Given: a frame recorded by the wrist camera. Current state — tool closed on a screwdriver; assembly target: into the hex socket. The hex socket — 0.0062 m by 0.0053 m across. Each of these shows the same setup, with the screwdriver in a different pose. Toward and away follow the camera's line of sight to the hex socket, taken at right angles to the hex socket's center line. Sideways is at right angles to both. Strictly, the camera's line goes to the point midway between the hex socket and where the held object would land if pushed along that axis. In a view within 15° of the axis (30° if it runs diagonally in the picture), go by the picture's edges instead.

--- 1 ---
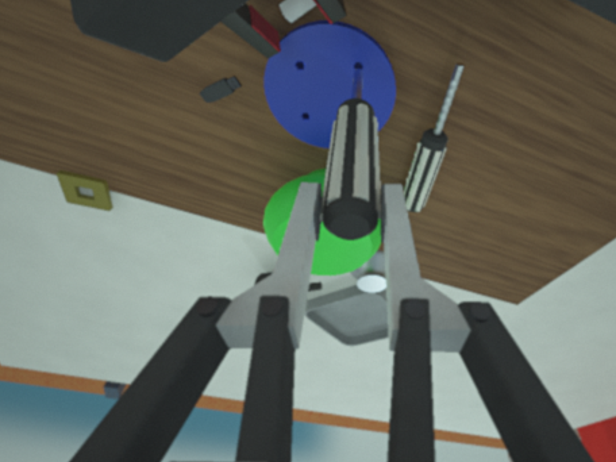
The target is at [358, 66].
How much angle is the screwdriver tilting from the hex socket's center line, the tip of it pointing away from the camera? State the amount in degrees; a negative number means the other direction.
0

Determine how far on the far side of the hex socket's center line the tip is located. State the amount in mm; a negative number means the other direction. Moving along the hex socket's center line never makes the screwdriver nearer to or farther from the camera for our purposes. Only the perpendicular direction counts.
0.0

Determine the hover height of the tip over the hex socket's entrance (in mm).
9.1

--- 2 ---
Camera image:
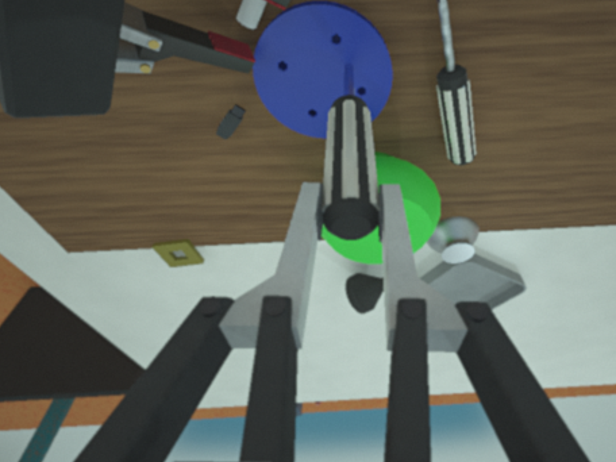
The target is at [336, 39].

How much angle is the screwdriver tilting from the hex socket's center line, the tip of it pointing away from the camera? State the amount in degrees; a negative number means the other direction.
0

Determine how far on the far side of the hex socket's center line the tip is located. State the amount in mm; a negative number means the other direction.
14.4

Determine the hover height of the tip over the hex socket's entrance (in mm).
5.3

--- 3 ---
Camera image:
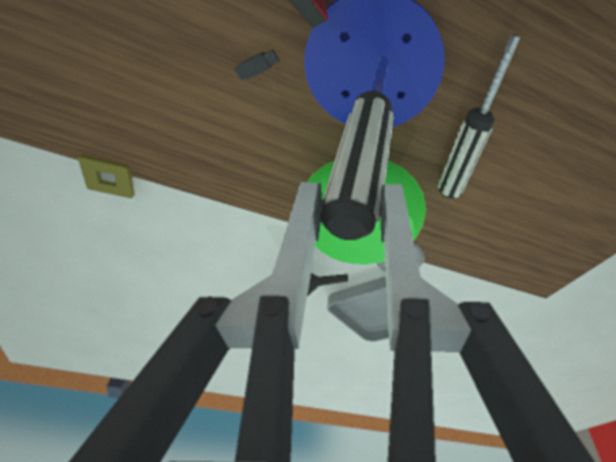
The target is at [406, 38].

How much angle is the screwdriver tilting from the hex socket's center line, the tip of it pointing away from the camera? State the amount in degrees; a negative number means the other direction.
-2

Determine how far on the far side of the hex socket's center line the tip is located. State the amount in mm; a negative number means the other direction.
5.9

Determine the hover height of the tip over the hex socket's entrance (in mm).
9.0

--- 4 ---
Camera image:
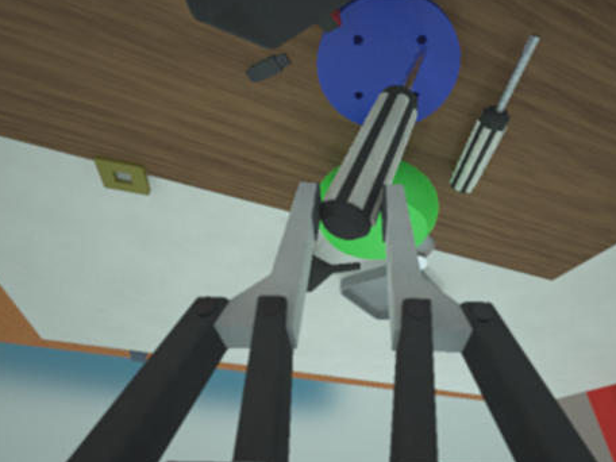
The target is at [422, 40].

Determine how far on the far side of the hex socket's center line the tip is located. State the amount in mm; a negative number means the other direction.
1.4

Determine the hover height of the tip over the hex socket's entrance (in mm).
8.2

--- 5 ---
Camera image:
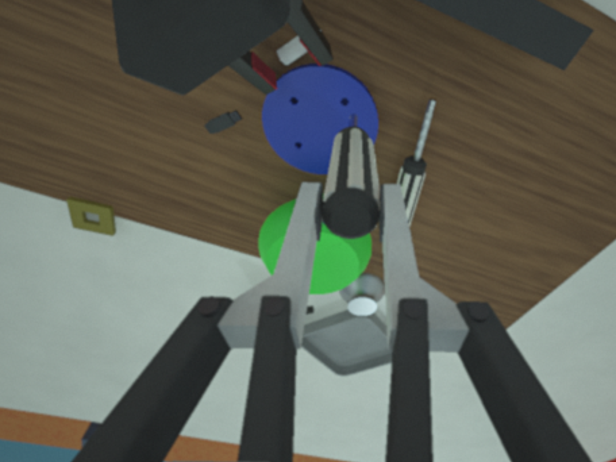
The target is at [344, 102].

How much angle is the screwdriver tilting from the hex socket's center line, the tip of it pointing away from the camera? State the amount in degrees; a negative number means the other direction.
8

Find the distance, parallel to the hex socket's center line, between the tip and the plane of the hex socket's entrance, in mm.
Unclear at this size: roughly 13 to 39 mm. A closer look would help.

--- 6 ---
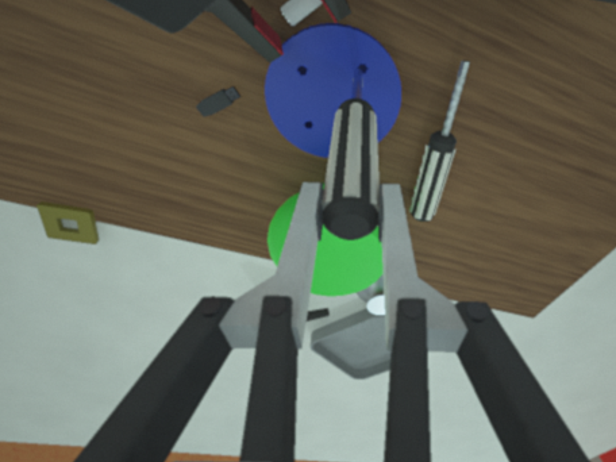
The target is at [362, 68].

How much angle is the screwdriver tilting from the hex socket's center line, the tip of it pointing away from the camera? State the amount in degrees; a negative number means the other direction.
-5

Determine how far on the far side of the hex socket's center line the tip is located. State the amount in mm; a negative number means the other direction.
0.9

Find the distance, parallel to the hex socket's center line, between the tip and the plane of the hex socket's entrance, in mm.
Unclear at this size: roughly 0 to 12 mm. A closer look would help.

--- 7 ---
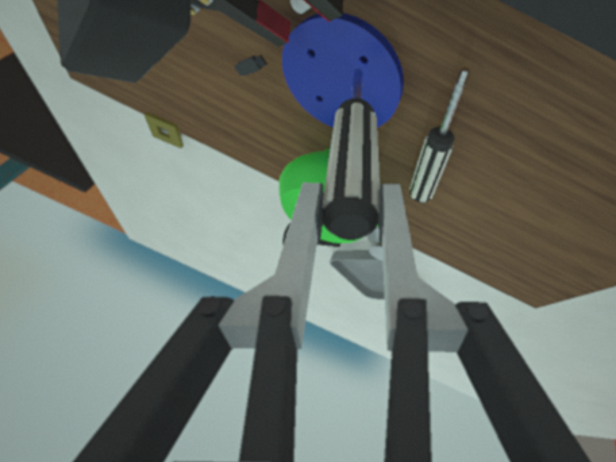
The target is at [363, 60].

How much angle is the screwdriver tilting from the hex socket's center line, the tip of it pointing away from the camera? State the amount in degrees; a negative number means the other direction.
18

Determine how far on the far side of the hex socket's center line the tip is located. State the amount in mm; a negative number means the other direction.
-1.1

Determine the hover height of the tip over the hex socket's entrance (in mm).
15.1

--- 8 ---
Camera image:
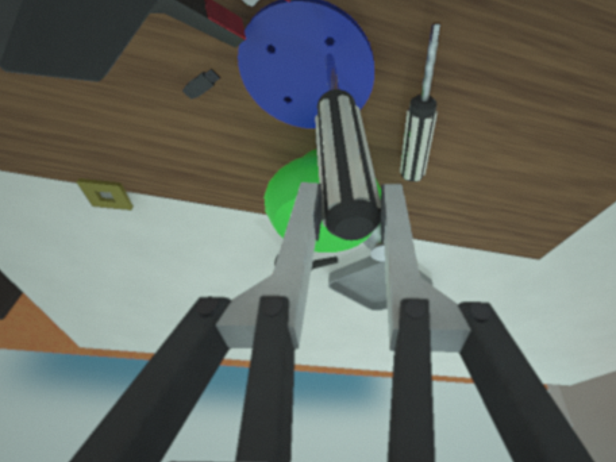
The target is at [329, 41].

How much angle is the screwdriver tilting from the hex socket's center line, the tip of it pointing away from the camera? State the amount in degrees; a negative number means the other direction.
3

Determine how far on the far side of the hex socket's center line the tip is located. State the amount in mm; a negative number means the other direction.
3.9

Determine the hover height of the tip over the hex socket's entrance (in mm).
12.1
